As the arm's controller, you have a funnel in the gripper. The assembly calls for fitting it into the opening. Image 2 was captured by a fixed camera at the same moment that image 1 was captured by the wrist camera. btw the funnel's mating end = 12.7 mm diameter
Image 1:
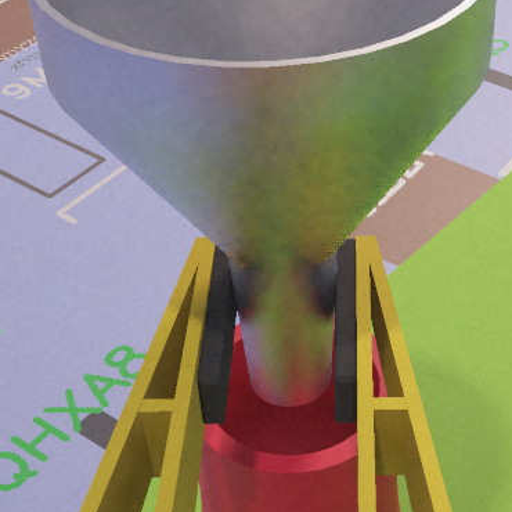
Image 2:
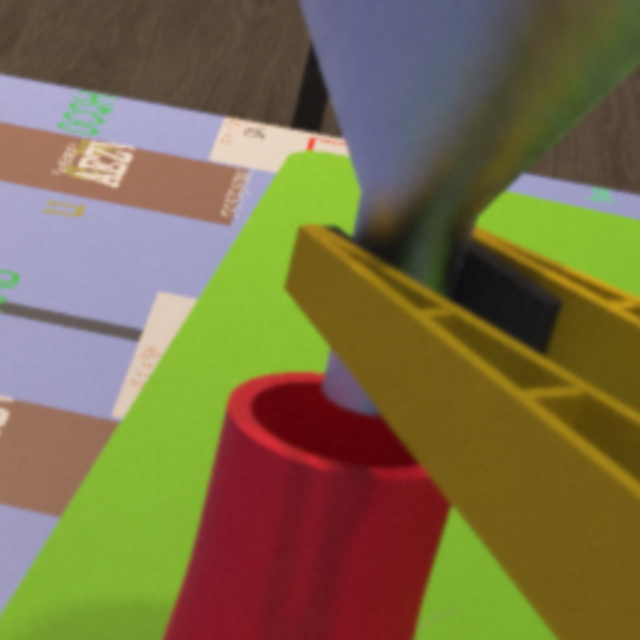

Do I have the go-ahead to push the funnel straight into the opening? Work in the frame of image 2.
Yes. It's lined up and straight, so push it straight in.
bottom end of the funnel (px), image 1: (290, 375)
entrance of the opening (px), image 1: (293, 385)
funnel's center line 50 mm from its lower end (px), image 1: (269, 22)
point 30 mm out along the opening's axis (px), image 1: (283, 205)
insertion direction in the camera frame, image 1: [0.00, 0.77, 0.63]
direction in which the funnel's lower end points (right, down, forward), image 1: [0.00, 0.77, 0.63]
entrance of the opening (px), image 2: (347, 423)
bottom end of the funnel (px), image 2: (367, 395)
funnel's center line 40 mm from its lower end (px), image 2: (464, 38)
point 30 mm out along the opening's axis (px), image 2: (416, 168)
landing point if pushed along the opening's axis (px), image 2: (357, 432)
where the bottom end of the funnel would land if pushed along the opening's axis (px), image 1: (291, 399)
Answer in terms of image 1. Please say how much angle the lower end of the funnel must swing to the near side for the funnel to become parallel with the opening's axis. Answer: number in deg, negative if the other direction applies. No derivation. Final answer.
0
